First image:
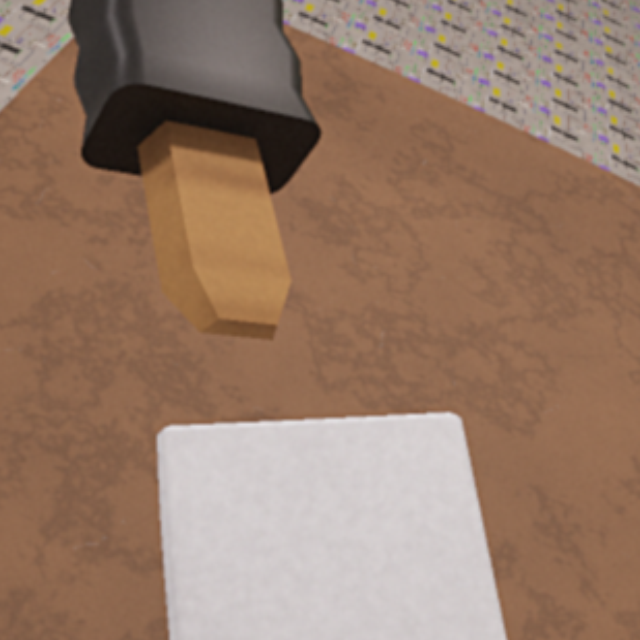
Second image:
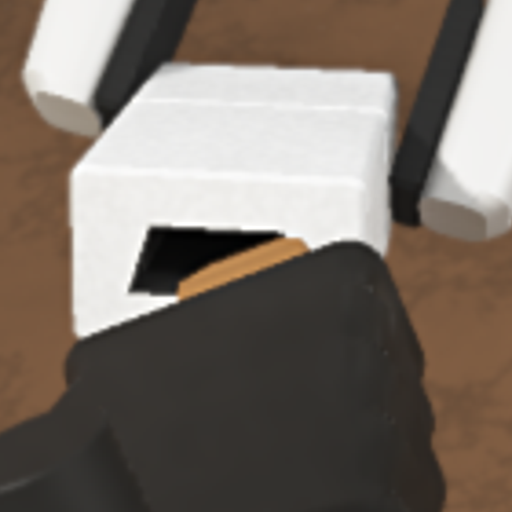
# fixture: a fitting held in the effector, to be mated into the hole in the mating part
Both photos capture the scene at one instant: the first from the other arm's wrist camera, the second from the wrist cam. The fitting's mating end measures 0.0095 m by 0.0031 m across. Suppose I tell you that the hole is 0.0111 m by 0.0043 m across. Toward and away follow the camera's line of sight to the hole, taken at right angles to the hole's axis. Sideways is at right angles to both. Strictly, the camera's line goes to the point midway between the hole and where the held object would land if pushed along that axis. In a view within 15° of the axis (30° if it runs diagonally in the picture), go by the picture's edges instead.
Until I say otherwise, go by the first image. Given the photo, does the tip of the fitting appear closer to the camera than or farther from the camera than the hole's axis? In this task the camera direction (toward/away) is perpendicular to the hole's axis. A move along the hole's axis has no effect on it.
closer

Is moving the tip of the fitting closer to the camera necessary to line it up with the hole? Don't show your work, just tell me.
no

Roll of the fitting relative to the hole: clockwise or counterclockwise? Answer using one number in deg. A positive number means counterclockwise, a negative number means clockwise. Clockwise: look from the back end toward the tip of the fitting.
23
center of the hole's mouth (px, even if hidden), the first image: x=303, y=461
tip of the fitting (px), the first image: x=242, y=329
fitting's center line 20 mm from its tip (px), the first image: x=196, y=113
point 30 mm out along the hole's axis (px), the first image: x=265, y=125
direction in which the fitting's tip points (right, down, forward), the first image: [0.28, 0.83, -0.48]
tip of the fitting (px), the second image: x=251, y=265
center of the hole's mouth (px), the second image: x=216, y=263
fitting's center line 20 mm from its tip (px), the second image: x=242, y=391
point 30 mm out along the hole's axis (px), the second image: x=124, y=451
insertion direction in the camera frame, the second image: [0.06, -0.20, 0.98]
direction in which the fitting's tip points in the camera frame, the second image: [-0.05, -0.20, 0.98]
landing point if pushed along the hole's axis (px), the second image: x=270, y=222
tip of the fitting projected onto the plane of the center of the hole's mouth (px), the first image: x=253, y=443
